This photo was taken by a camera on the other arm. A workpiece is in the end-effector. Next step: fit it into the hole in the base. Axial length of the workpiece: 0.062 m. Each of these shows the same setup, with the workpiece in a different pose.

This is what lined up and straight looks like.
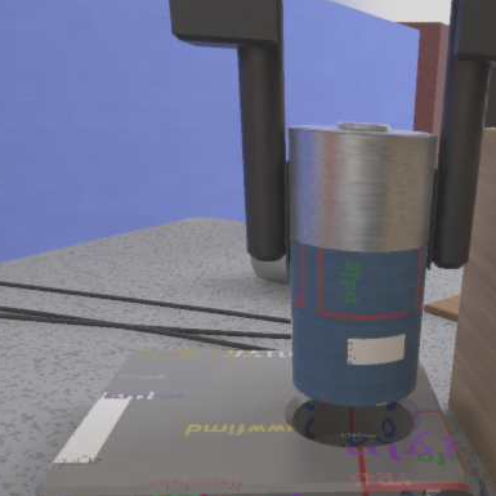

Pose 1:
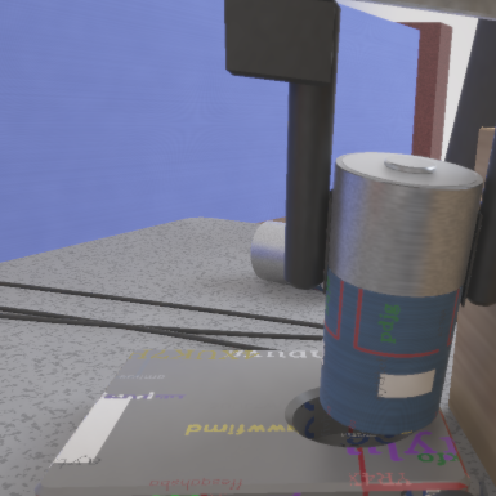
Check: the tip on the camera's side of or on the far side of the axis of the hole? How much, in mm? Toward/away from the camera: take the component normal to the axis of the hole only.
far side, 1 mm
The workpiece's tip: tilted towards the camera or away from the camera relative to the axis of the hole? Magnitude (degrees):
away, 6°
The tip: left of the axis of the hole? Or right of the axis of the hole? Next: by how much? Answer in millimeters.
right, 7 mm
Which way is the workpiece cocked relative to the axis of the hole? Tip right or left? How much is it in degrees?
left, 3°
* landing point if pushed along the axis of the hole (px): (378, 411)

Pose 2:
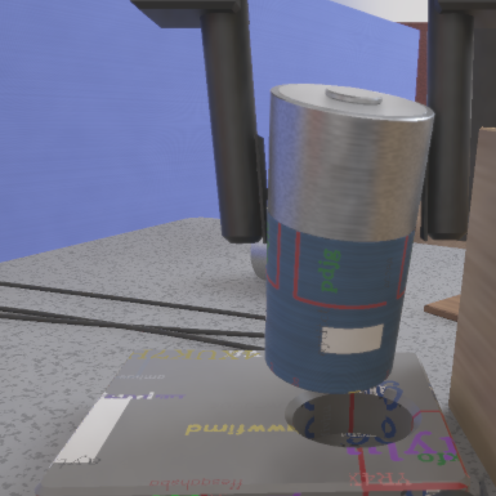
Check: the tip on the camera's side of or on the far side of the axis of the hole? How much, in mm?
camera's side, 2 mm
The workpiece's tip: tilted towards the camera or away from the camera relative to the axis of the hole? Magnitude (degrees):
away, 9°
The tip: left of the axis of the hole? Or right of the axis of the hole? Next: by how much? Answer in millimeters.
left, 7 mm
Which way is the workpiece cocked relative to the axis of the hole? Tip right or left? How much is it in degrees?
left, 4°
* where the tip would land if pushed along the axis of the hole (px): (328, 415)

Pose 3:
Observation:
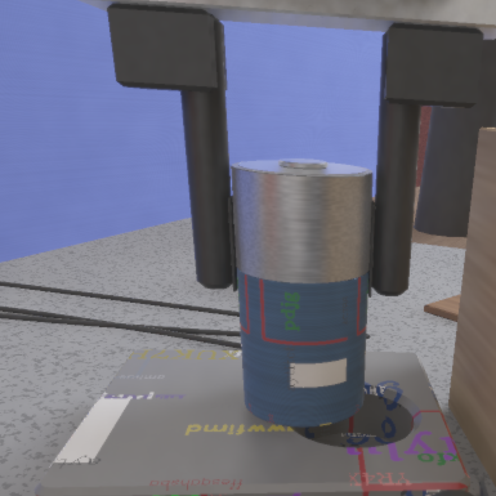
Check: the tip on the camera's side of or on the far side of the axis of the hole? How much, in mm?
far side, 6 mm
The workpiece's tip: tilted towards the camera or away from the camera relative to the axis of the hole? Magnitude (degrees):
0°
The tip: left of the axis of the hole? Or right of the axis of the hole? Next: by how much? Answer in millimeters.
left, 14 mm
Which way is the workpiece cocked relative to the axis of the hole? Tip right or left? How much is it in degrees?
0°
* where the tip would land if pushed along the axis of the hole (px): (304, 402)

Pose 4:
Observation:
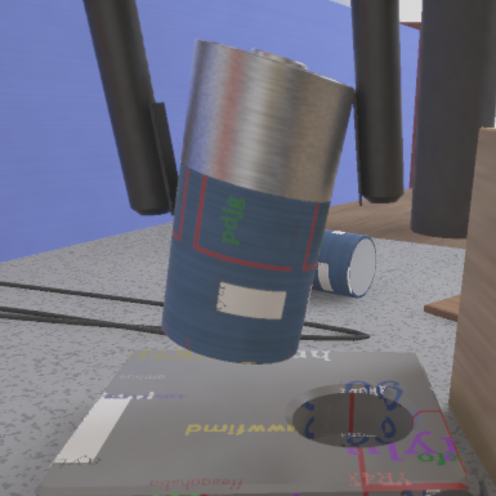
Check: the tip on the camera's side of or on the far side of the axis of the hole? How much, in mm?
camera's side, 1 mm
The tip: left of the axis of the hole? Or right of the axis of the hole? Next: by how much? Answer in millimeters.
left, 31 mm
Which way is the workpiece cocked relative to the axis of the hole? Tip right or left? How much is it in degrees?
left, 12°
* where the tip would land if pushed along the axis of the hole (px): (237, 416)

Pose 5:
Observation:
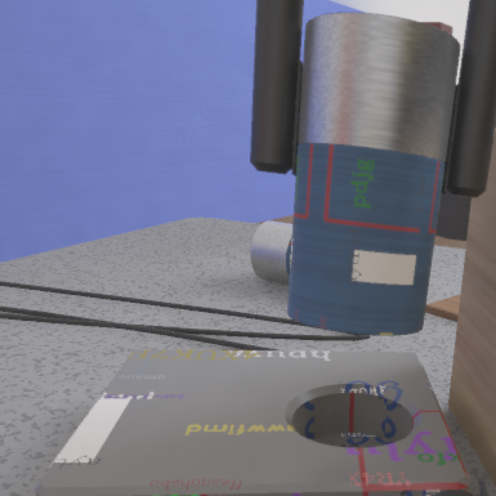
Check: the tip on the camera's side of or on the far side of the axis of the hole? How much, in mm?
camera's side, 7 mm
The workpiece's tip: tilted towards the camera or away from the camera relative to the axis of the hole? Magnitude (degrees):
towards, 8°
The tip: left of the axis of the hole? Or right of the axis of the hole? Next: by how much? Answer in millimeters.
0 mm
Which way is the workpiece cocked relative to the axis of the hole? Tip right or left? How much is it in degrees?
left, 4°
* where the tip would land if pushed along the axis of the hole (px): (352, 423)

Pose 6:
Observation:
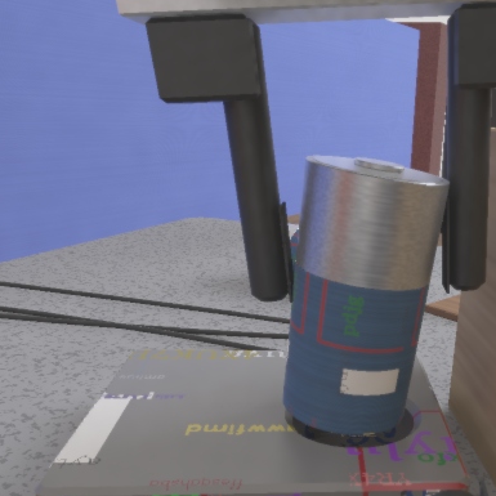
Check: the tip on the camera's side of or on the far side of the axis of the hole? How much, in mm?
0 mm
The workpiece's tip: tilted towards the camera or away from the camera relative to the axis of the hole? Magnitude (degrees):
0°
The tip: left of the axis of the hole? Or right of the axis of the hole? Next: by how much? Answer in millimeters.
left, 3 mm
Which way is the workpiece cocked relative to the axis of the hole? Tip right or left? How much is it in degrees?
left, 6°
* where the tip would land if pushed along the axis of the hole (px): (343, 413)

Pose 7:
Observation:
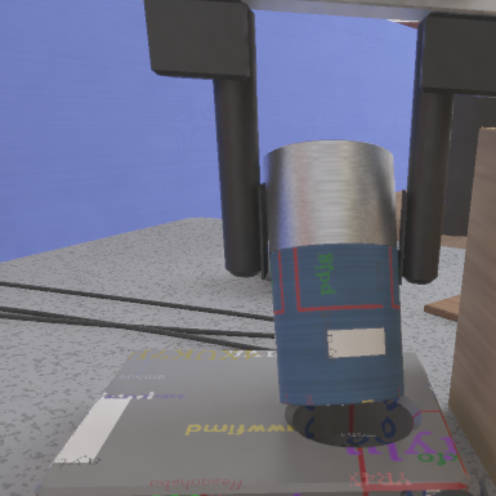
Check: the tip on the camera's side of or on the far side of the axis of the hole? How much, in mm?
camera's side, 3 mm
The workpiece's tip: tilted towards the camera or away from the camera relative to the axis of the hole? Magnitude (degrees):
towards, 20°
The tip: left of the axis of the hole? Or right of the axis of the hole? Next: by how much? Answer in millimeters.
left, 3 mm
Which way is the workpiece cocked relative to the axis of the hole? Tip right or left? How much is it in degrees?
right, 5°
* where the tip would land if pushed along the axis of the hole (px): (342, 417)
